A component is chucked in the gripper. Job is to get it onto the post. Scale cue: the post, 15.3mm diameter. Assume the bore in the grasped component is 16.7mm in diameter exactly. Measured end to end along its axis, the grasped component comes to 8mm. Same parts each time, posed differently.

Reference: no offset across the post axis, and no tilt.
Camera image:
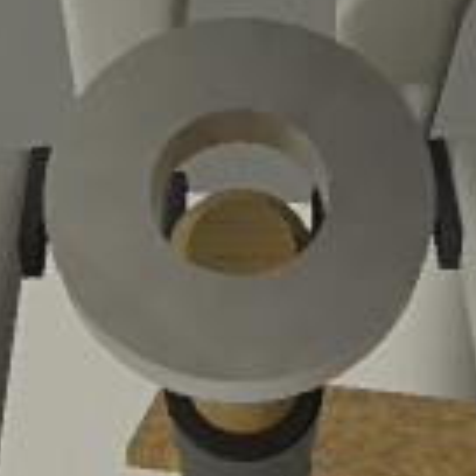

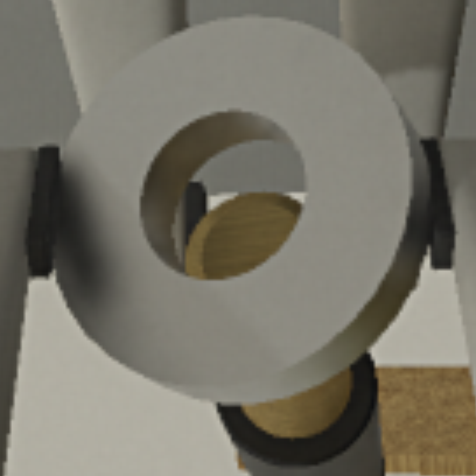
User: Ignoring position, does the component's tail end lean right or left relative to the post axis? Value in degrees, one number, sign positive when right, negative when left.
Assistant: -15

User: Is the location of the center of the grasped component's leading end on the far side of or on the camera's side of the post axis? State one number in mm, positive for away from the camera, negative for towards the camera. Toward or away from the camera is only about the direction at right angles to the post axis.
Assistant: 2.0
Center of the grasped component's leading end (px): [251, 219]

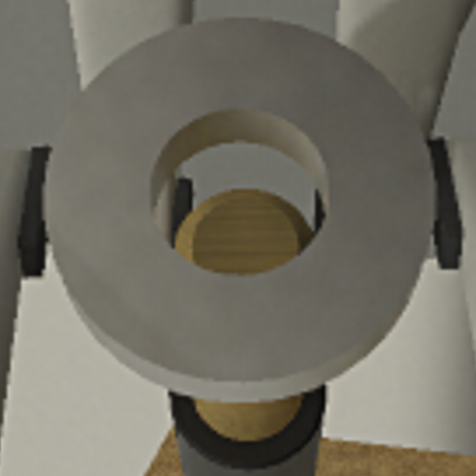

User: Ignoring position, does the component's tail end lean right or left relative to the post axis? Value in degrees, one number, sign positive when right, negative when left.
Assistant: 0

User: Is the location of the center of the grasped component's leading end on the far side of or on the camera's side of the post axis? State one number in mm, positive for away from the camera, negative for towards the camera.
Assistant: -2.0
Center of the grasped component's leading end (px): [240, 220]

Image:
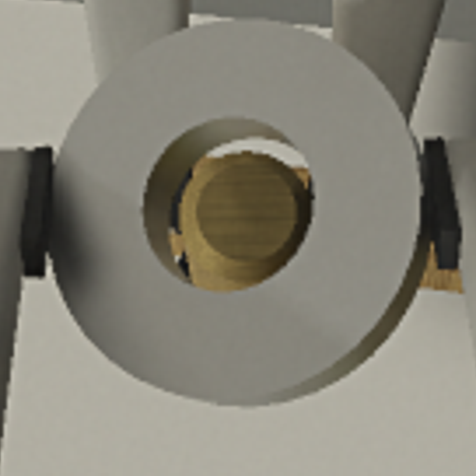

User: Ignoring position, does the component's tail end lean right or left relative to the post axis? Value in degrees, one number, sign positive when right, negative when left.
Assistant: -15

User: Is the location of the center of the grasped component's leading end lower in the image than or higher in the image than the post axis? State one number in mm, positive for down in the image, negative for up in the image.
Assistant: 5.5
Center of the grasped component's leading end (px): [249, 220]

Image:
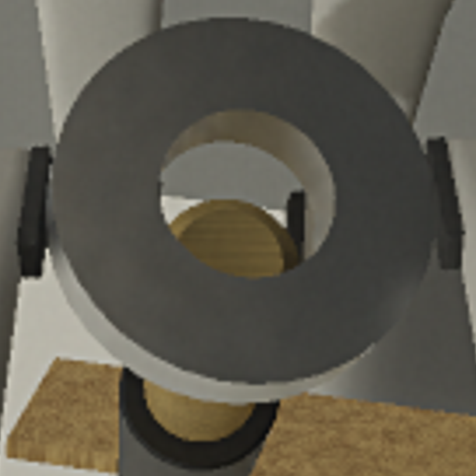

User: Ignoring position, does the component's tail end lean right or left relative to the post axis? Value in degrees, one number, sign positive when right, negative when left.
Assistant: 7

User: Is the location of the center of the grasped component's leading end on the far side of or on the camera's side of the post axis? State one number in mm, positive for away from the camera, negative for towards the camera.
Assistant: 1.6
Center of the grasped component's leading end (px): [231, 220]

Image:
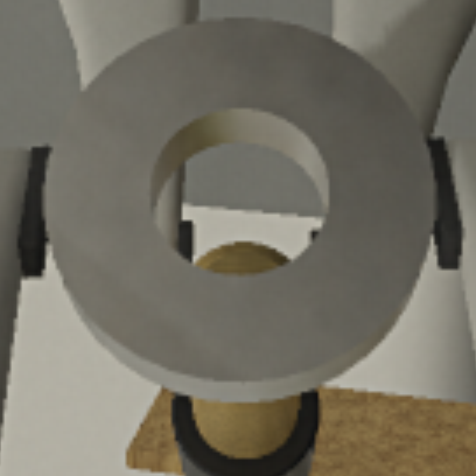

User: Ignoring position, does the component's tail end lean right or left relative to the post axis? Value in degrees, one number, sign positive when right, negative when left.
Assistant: 0

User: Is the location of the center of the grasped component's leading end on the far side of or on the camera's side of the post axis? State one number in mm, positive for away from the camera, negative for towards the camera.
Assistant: 0.1
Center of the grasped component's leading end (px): [240, 220]

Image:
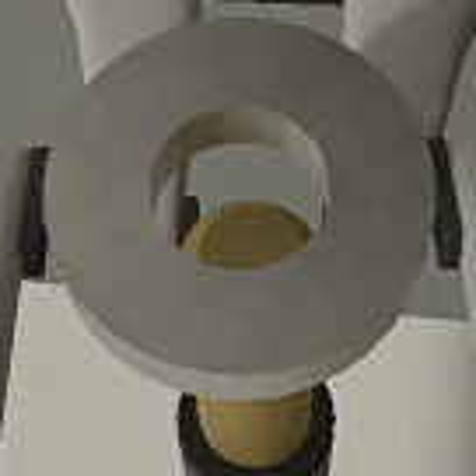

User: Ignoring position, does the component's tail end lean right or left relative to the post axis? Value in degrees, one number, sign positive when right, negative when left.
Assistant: 1

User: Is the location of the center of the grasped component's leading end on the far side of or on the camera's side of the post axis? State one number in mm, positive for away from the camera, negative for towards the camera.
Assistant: -1.7
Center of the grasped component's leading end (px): [240, 219]

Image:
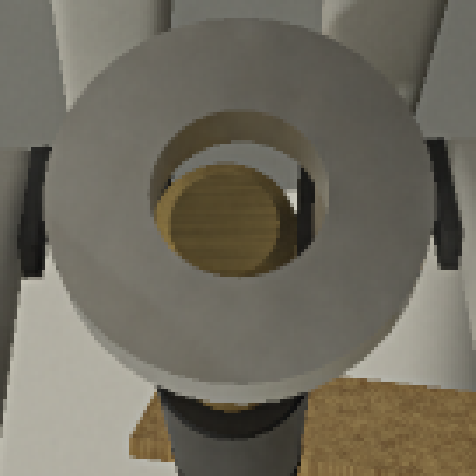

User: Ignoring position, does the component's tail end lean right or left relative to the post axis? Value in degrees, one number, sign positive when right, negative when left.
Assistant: 0

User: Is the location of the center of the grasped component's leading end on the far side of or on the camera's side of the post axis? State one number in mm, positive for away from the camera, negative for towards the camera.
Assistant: -2.4
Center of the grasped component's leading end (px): [240, 220]
